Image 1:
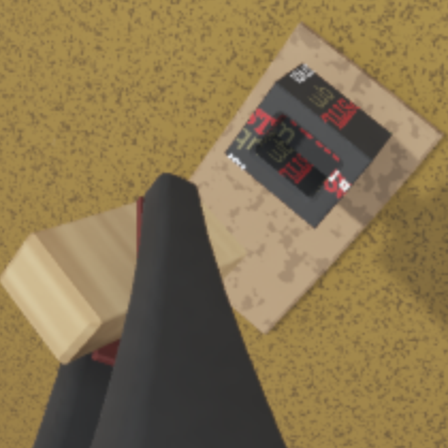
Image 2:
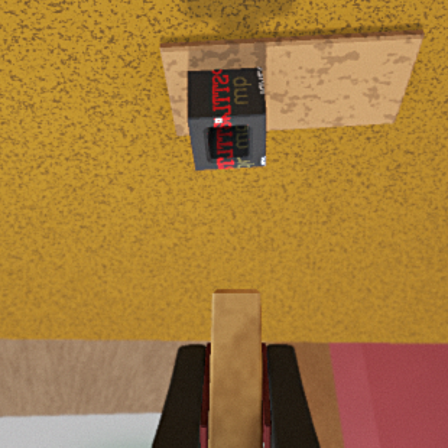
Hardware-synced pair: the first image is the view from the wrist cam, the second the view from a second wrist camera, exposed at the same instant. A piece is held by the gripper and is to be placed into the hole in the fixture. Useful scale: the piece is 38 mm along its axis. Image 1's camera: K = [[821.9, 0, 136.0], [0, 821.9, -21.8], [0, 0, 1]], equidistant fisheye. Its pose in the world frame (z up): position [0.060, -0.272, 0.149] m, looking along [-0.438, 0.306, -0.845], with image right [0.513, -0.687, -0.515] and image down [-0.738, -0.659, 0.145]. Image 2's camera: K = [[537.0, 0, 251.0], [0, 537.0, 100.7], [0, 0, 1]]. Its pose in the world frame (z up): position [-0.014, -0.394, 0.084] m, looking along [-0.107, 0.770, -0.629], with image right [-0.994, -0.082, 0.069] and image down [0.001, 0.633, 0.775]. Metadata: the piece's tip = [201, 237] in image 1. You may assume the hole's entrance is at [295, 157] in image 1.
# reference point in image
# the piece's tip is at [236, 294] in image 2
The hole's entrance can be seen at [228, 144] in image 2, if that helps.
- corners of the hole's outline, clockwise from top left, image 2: [206, 129], [249, 126], [249, 159], [210, 161]
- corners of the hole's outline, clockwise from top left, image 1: [280, 113], [341, 163], [309, 201], [251, 152]
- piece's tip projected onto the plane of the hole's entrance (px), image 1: [291, 155]
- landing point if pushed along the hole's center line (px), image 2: [229, 146]
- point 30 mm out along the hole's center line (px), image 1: [235, 214]
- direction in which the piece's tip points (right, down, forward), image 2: [-0.01, -0.88, 0.47]

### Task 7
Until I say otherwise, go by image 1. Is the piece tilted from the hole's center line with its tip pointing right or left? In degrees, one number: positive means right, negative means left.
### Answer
7

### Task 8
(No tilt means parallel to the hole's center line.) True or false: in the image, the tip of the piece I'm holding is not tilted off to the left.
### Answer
True
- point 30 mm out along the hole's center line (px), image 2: [234, 245]
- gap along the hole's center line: 41.7 mm

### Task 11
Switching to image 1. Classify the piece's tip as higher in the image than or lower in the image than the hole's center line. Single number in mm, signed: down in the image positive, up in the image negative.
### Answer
-0.5

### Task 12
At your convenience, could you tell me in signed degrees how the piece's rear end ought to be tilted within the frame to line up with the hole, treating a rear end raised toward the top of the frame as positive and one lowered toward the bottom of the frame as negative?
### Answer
-9°

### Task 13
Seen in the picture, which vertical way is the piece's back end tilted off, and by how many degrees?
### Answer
Up, 9°
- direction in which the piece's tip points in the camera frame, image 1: [0.61, 0.02, 0.79]
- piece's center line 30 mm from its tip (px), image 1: [80, 287]

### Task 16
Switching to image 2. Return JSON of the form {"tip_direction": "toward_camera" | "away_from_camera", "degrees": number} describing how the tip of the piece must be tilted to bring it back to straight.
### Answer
{"tip_direction": "away_from_camera", "degrees": 11}

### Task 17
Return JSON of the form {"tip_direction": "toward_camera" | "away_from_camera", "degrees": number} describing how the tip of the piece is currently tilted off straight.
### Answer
{"tip_direction": "toward_camera", "degrees": 11}

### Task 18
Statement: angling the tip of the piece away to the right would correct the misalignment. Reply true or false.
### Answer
false

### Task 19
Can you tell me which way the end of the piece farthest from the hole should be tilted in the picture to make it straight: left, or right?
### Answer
Right

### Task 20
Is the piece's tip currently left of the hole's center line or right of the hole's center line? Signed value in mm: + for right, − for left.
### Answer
0.0

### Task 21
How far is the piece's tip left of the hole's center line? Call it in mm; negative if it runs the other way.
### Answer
0.0
